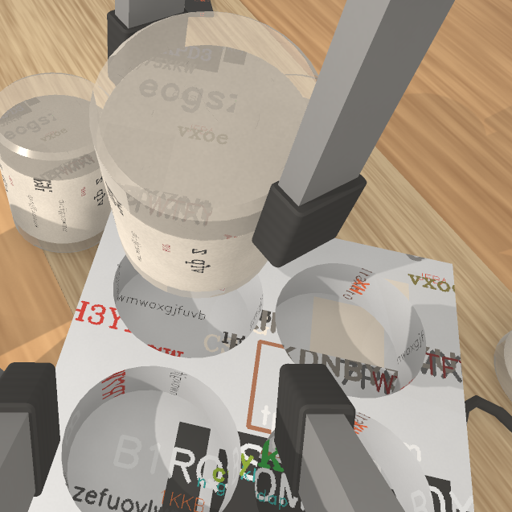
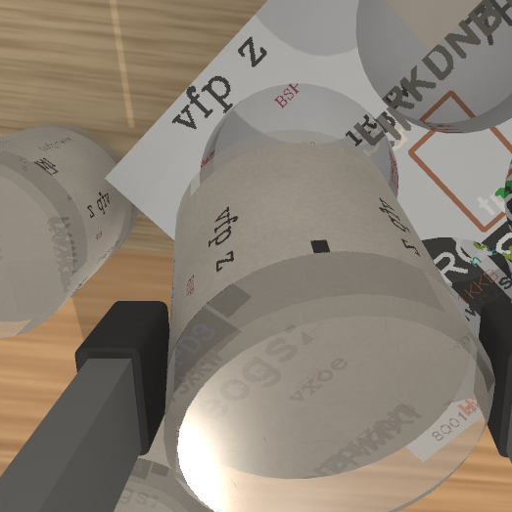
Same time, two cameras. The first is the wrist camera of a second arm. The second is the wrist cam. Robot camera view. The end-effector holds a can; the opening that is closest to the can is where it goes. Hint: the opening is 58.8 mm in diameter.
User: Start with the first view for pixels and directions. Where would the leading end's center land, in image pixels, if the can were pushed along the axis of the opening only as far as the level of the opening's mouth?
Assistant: (184, 288)
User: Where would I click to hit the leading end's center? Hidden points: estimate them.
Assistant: (197, 224)
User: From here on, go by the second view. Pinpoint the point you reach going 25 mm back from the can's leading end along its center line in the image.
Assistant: (302, 292)
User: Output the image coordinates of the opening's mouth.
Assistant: (299, 185)
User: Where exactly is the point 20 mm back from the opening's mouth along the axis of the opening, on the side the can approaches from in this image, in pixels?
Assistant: (296, 203)
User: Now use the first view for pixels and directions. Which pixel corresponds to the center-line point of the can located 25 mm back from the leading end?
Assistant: (201, 187)
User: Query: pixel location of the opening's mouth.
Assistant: (188, 289)
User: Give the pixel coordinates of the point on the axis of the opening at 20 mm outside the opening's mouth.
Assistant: (195, 259)
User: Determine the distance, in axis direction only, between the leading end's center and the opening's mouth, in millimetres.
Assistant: 39
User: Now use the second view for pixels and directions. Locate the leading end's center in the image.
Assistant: (287, 228)
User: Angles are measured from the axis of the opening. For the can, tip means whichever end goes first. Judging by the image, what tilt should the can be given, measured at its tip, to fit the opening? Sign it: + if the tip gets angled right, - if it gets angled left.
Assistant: 10°
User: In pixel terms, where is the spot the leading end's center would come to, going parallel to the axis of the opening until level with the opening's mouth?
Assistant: (295, 190)
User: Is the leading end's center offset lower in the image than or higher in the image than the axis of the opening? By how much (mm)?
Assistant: 1 mm lower
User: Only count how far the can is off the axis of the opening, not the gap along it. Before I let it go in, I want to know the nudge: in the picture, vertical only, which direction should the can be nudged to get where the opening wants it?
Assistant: Up
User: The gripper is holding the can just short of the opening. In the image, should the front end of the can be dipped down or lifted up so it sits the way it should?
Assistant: down
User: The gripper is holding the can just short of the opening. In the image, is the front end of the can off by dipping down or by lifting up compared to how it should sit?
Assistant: up
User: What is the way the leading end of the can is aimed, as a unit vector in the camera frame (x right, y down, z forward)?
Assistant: [-0.18, -0.53, 0.83]
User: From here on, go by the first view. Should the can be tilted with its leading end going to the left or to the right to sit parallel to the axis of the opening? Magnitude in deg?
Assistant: 2 degrees left
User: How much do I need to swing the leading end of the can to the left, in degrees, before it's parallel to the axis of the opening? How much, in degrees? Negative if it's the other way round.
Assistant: 2
